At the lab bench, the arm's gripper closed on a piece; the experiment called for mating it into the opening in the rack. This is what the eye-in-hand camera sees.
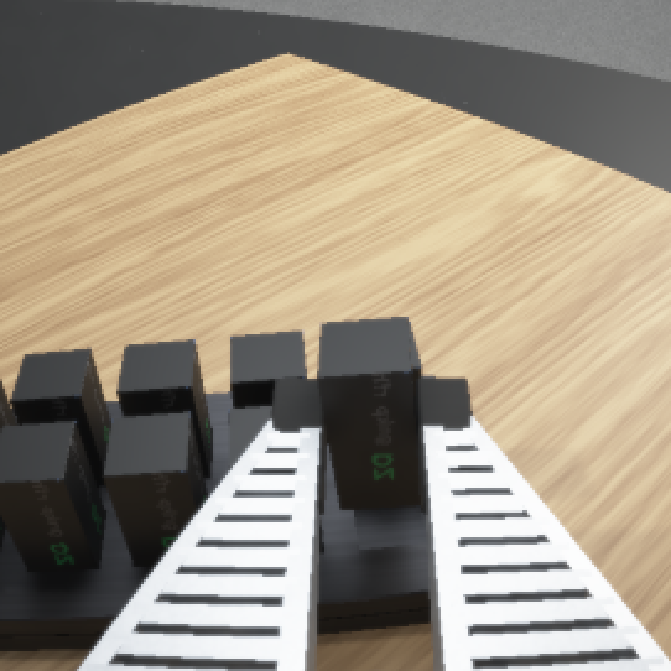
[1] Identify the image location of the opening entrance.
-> (393, 515)
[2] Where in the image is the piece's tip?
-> (380, 478)
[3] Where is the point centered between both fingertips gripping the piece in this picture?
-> (371, 392)
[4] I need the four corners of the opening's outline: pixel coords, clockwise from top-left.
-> (350, 490), (425, 483), (438, 541), (359, 550)
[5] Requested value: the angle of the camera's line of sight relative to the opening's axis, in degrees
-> 40
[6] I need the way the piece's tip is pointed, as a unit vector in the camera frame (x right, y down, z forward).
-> [0.09, 0.78, 0.62]
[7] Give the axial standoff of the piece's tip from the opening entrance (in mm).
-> 12.4
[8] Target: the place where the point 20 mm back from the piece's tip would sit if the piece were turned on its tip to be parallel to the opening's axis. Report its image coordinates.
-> (380, 398)
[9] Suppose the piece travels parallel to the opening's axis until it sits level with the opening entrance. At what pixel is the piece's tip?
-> (380, 521)
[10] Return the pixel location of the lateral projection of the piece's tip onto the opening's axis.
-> (394, 473)
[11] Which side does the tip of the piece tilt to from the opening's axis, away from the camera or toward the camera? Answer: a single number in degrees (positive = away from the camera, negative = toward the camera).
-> -1
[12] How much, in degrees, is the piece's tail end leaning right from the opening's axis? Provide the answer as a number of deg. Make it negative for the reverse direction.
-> -5
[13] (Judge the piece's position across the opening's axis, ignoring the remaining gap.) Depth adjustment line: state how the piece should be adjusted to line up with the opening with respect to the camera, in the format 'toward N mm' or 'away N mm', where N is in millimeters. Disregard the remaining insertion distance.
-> away 1.5 mm
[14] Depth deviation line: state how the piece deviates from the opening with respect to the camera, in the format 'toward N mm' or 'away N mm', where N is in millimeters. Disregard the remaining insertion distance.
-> toward 1.5 mm
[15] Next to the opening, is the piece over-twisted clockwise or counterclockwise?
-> clockwise
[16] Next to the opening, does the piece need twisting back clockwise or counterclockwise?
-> counterclockwise
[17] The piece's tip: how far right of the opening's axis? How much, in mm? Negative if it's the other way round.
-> -2.6
